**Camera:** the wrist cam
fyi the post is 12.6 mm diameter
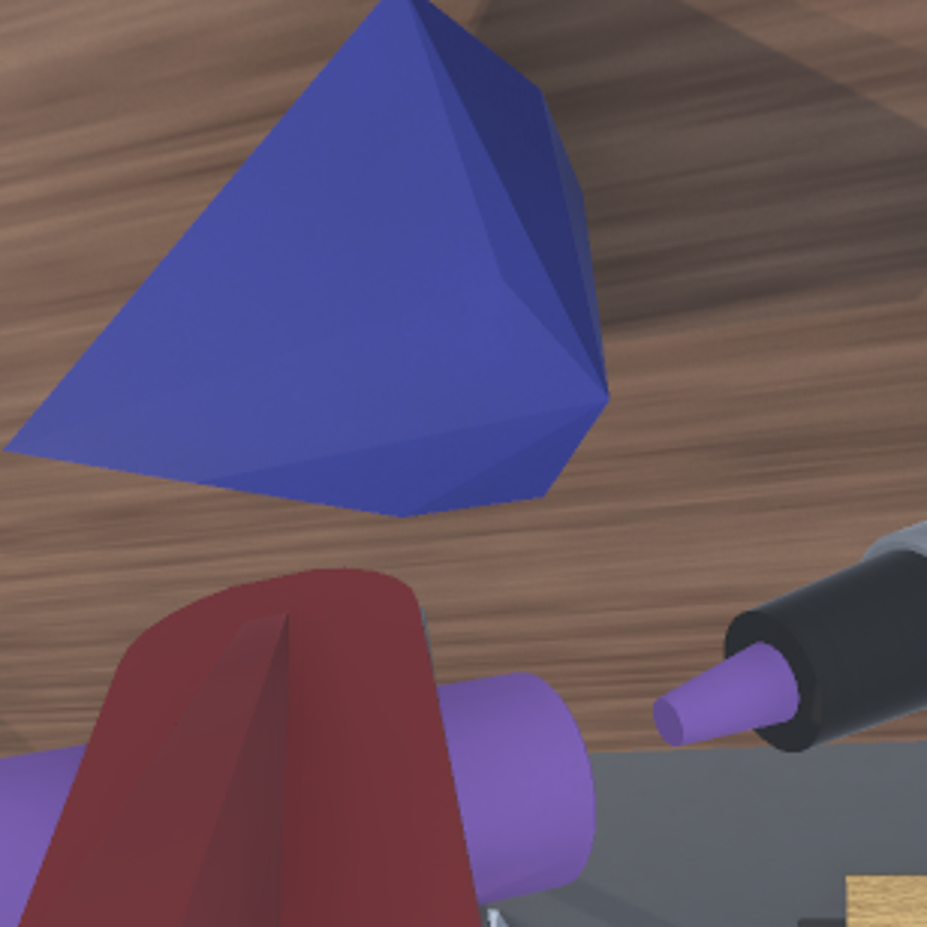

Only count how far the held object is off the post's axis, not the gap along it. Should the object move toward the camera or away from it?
toward

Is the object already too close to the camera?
No

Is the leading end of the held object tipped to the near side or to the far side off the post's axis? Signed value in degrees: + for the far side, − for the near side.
5

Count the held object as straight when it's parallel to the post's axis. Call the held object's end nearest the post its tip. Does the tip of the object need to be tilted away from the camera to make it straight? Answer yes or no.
no

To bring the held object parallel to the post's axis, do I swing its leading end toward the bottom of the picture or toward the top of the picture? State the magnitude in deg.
Up, 9°

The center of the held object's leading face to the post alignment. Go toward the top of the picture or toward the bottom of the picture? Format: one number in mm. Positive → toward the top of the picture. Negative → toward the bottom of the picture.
0.4

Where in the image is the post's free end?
[667, 722]

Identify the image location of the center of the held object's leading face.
[539, 778]

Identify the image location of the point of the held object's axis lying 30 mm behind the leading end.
[157, 854]

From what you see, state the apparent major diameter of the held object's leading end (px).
217 px

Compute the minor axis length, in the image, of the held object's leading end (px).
102 px

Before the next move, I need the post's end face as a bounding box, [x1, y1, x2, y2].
[652, 698, 683, 746]

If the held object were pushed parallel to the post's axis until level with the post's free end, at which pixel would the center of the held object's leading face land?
[630, 742]
